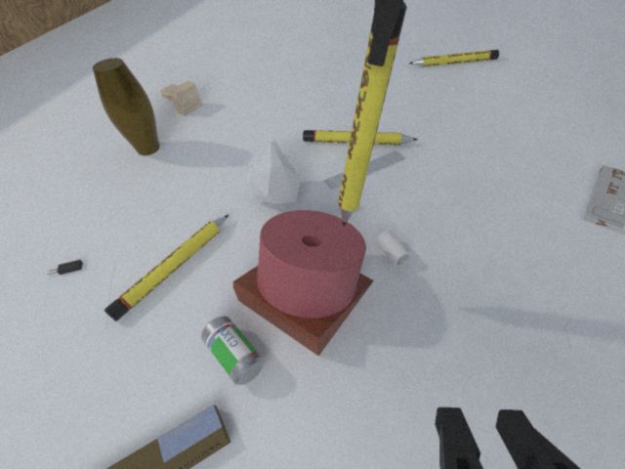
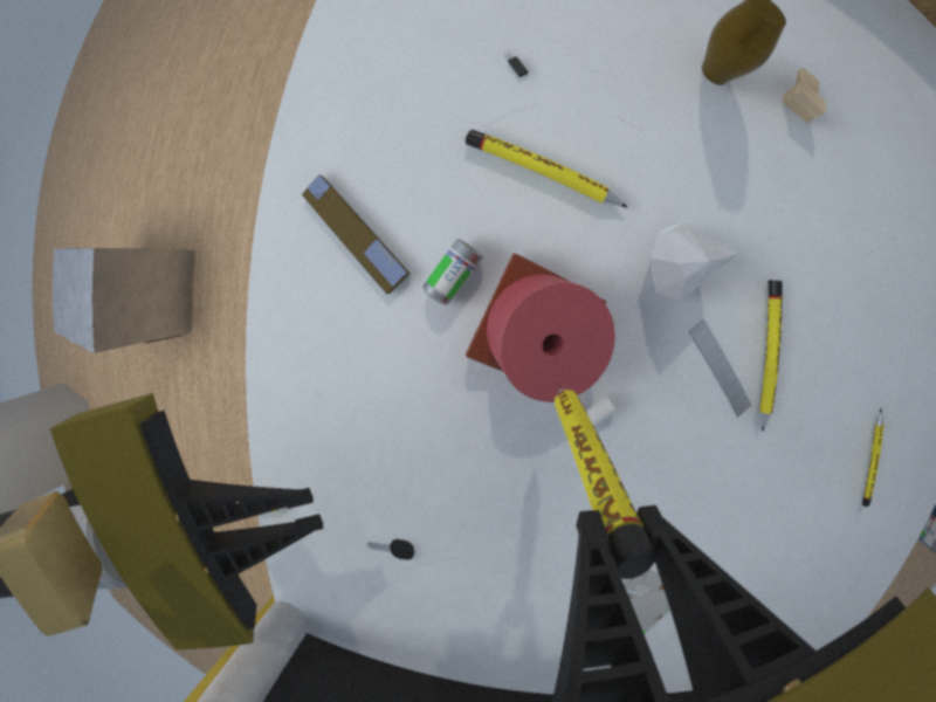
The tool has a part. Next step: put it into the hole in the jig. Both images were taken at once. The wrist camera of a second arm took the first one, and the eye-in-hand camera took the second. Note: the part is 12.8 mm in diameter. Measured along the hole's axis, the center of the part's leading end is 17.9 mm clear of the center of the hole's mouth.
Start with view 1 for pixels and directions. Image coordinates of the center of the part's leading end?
(343, 225)
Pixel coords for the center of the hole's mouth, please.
(311, 241)
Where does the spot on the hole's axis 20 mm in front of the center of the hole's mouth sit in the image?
(315, 215)
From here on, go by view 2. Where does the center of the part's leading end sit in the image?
(560, 387)
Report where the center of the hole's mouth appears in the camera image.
(552, 344)
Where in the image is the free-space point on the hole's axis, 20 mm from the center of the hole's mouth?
(565, 356)
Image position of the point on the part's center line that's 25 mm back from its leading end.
(569, 408)
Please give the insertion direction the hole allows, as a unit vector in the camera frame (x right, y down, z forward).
[-0.13, -0.31, 0.94]
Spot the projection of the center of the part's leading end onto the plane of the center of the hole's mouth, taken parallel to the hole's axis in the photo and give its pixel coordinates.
(549, 375)
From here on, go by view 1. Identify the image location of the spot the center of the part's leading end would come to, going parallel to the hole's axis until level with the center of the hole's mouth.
(338, 247)
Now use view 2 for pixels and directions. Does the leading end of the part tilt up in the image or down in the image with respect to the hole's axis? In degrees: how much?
0 degrees
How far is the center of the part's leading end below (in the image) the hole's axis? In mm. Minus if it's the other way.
19.0
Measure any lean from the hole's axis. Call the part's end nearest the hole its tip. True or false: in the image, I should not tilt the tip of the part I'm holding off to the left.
False
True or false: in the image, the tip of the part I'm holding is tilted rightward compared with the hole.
True
